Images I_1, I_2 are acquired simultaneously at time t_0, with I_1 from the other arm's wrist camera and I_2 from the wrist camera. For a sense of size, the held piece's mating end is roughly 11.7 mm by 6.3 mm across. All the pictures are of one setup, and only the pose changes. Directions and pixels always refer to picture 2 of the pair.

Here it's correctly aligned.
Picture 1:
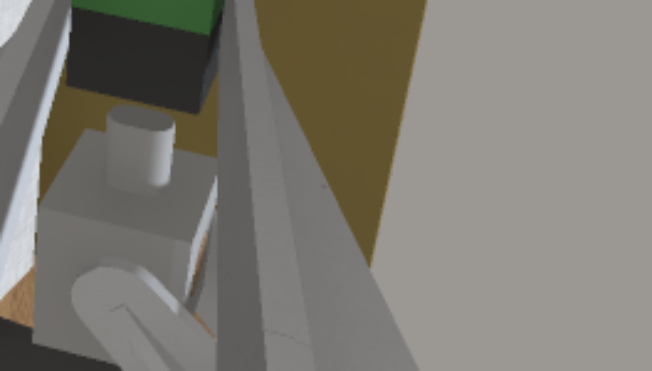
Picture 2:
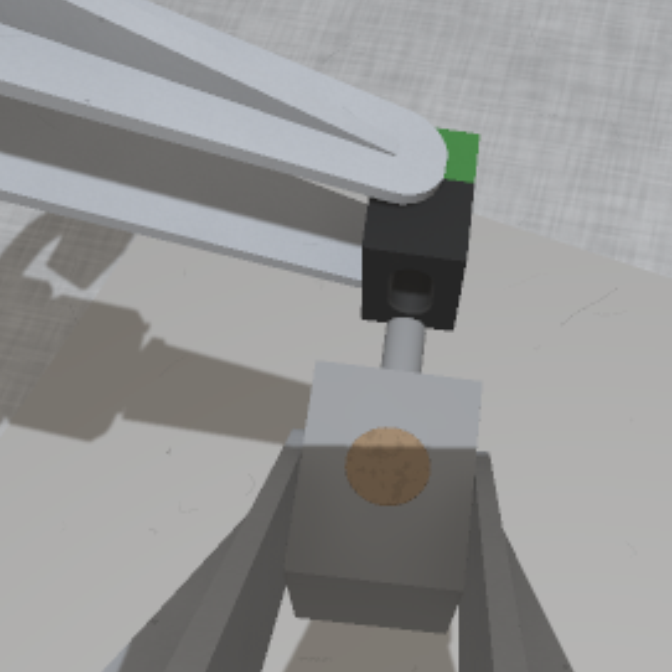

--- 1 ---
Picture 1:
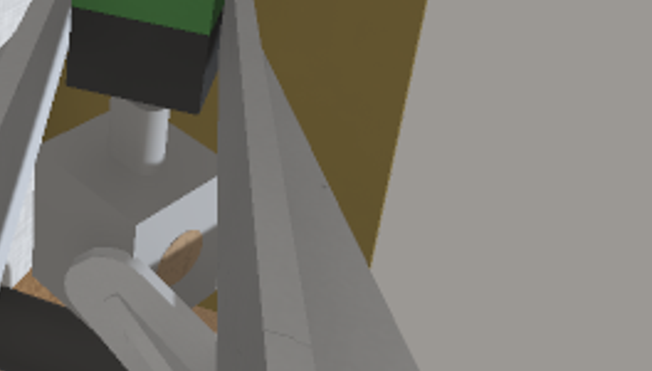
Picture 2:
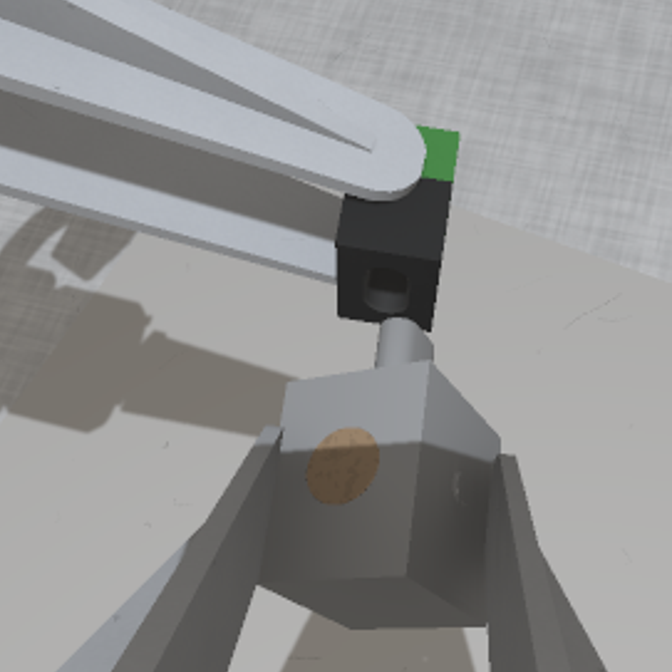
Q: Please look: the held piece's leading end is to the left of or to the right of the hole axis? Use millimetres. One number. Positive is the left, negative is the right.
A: -4.5
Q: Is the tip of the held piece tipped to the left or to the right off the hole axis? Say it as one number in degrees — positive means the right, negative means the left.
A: -2
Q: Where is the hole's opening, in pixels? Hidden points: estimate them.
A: (386, 291)

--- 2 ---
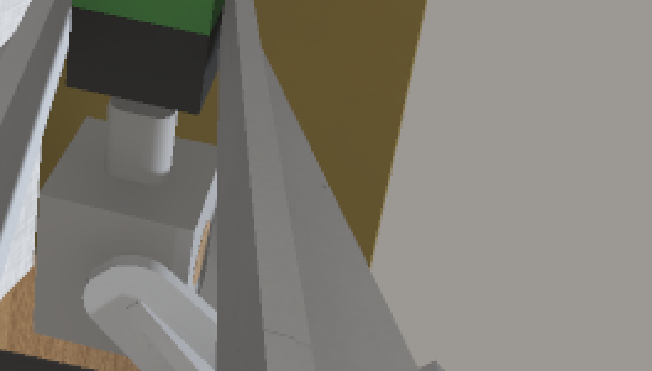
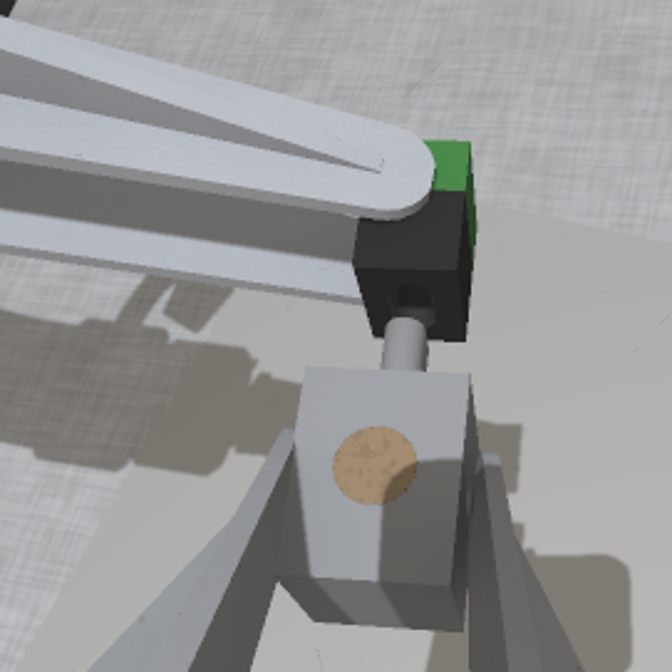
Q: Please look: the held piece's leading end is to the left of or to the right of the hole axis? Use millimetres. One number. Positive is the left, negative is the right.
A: +0.1
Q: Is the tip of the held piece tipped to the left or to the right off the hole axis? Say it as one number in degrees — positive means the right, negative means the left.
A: 0
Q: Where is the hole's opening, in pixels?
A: (412, 307)

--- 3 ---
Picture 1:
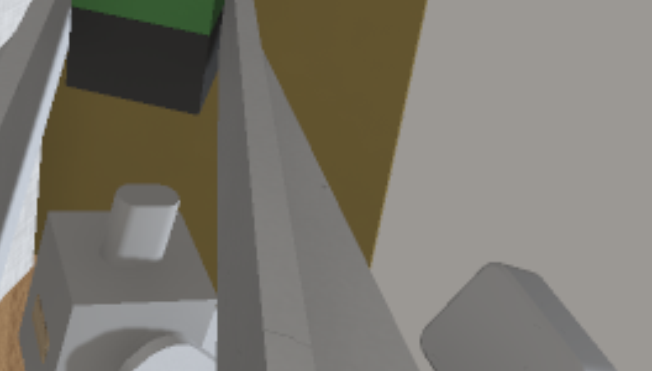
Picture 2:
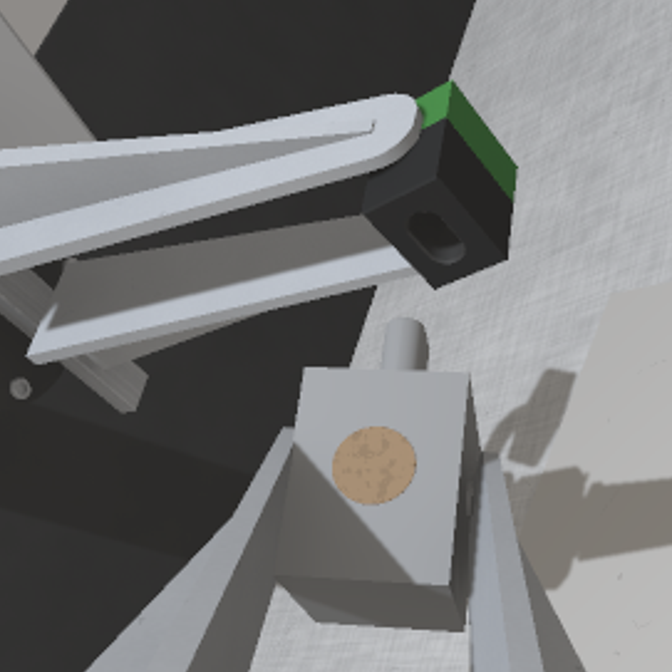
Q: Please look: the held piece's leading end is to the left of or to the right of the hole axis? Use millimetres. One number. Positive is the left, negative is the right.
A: +1.8
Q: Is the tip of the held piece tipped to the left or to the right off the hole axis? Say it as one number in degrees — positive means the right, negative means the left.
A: -2
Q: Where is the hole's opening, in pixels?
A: (435, 238)

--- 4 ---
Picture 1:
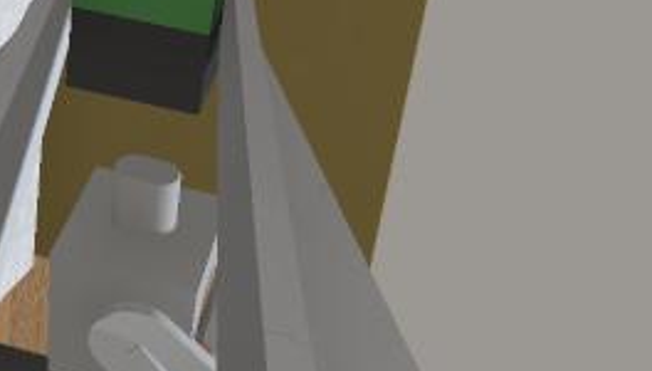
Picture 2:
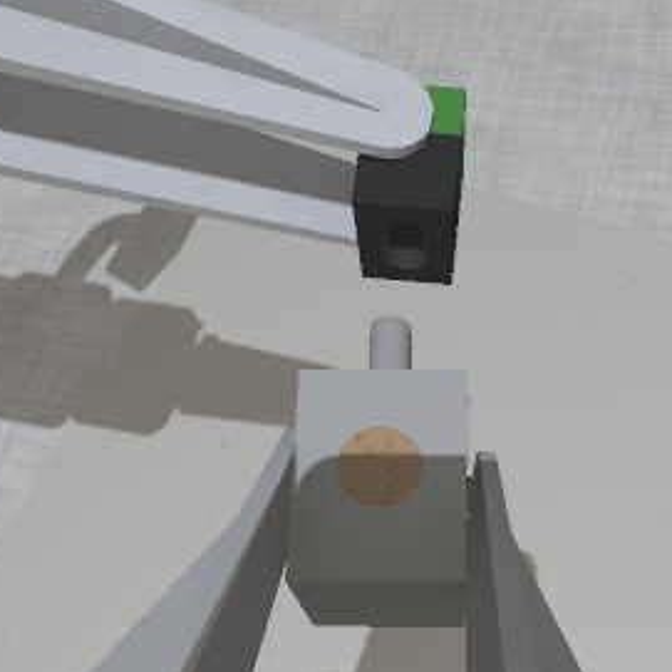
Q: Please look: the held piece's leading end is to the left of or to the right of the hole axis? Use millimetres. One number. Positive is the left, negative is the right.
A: +0.2
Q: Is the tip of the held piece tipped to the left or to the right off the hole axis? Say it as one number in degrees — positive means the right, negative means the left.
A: -5
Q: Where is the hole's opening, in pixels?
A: (404, 246)

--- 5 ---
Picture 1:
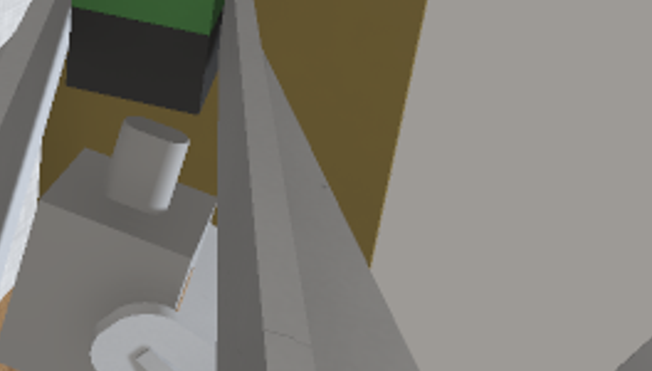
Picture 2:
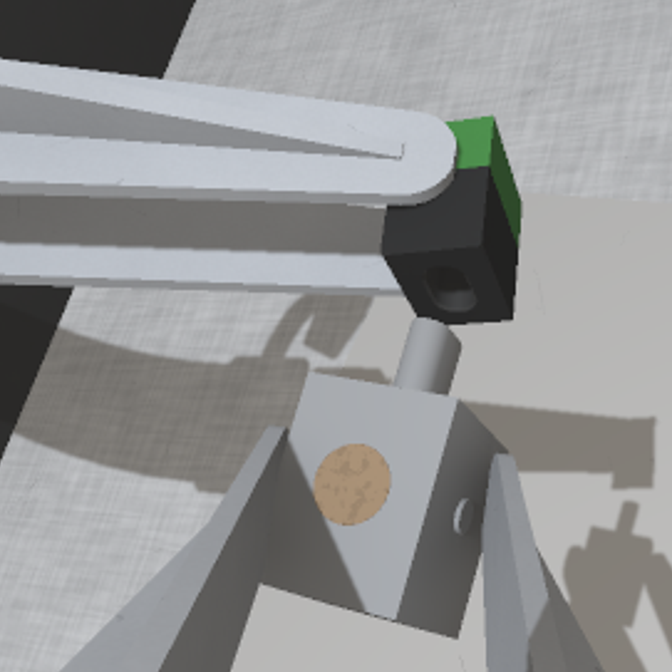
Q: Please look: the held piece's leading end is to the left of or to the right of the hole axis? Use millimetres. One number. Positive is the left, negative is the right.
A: +1.1
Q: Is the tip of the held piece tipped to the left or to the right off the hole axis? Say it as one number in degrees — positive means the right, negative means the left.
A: +10
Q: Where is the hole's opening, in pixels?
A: (449, 289)
